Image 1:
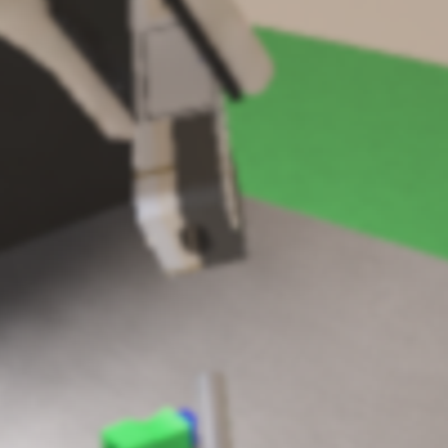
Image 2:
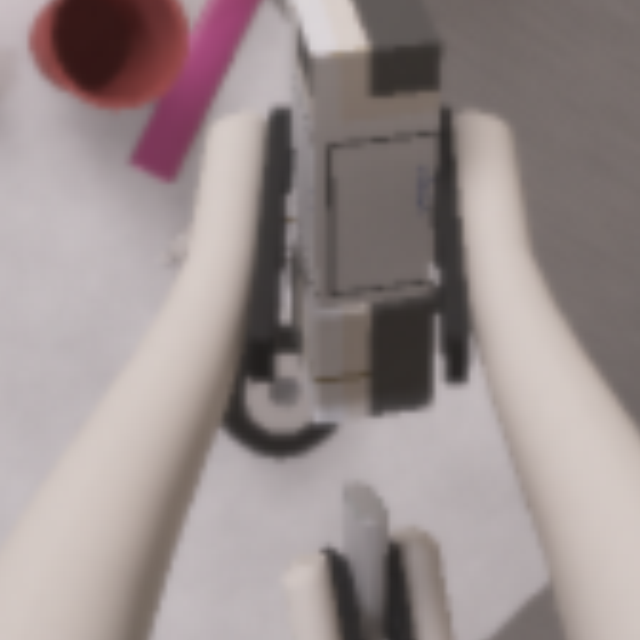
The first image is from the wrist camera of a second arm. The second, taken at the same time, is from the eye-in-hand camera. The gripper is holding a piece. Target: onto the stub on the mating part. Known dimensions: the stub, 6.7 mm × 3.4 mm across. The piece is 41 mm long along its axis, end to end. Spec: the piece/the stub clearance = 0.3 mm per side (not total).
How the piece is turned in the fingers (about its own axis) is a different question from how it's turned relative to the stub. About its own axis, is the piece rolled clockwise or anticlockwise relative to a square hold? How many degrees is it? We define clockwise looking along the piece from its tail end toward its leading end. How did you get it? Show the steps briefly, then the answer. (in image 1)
Across its leading end, its midline runs from x=152, y=248 to x=238, y=231
Square in the fingers, that would run from x=155, y=253 to x=236, y=227
So it's rolled about 11° anticlockwise
So: 11 degrees anticlockwise
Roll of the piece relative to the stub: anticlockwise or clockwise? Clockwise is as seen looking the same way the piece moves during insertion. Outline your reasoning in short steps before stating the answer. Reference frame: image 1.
Across its leading end, its midline runs from x=152, y=248 to x=238, y=231
Matched to the stub, that would run from x=150, y=242 to x=239, y=238
So it's rolled about 15° clockwise
So: clockwise
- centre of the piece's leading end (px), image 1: x=195, y=240
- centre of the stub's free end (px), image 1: x=209, y=381
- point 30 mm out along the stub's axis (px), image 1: x=189, y=173
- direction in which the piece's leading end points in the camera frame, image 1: [0.09, 0.82, -0.56]
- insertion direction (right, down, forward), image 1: [0.09, 0.82, -0.56]
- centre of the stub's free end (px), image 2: x=365, y=500
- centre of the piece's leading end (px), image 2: x=359, y=364
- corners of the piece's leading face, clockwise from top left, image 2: x=290, y=321, x=400, y=306, x=434, y=409, x=315, y=427
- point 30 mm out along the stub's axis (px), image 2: x=366, y=305
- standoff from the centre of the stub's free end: 20.5 mm
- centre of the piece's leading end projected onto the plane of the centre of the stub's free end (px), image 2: x=359, y=490
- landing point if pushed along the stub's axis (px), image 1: x=209, y=386
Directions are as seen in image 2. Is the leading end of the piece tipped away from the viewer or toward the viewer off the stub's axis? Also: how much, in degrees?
0 degrees
